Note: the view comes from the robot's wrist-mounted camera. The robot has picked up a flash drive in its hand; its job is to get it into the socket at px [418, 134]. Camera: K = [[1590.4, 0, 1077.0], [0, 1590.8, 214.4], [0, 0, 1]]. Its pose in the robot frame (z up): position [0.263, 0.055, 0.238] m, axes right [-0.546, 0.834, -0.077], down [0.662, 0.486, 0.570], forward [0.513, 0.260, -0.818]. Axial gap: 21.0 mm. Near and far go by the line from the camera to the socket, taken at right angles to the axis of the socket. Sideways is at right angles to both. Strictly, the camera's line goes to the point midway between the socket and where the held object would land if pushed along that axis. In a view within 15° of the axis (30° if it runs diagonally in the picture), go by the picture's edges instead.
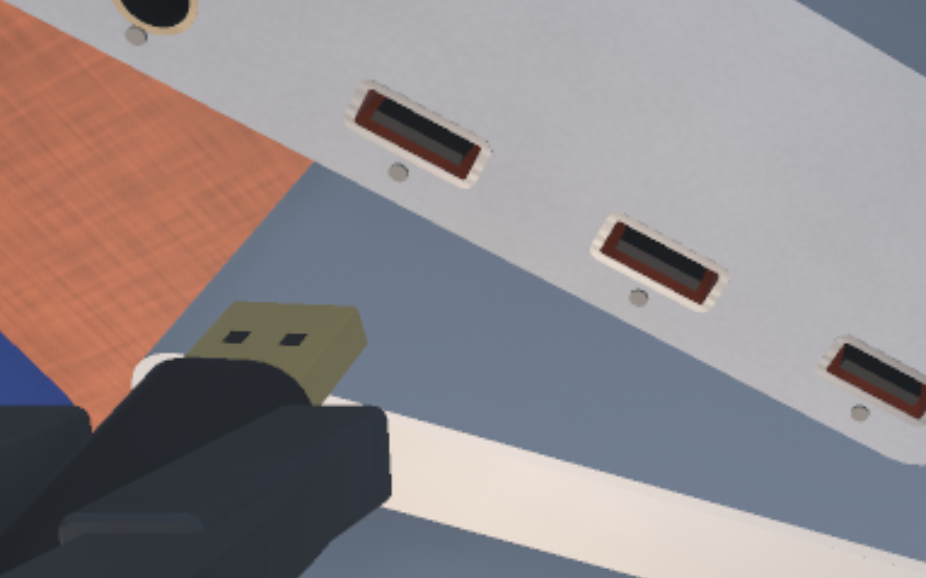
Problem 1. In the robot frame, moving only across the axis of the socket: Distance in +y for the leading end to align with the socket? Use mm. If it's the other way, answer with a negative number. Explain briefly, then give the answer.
Move right ≈ -2.6 mm, along [0.16, 0.99, 0.02]
Move away from the camera ≈ -9.9 mm, along [0.98, -0.16, 0.11]
y: -2.6 × 0.99 + -9.9 × -0.16 = -1.0 mm
Answer: -1.0
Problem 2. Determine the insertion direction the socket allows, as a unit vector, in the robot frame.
[0.11, 0.00, -0.99]
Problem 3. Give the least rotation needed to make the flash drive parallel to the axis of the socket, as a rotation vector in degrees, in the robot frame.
[-1, -4, 0]
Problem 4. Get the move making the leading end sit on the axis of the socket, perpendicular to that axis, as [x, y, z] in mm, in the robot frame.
[-10.1, -1.0, -1.1]
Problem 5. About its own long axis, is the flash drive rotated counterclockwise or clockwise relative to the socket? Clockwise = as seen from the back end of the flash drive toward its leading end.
Counterclockwise
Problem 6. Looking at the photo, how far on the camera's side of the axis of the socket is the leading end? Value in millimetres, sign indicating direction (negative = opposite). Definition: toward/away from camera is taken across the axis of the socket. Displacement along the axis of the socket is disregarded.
-9.9
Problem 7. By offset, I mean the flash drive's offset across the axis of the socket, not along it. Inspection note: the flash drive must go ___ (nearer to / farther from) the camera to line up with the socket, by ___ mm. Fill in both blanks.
Nearer to, 9.9 mm
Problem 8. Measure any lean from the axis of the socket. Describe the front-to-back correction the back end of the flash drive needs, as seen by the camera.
Leaning toward the camera
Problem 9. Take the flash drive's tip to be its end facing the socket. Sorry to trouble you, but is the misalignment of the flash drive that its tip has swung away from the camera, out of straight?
No
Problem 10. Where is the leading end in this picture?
(302, 321)
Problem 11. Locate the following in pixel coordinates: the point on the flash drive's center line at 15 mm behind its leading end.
(216, 423)
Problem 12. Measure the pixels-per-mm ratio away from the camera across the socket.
8.2
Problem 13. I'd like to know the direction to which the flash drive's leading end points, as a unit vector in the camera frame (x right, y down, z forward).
[0.07, -0.53, 0.85]
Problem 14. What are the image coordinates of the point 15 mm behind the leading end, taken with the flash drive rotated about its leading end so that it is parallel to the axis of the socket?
(224, 418)
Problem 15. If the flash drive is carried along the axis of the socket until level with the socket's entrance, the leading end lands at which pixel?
(390, 211)
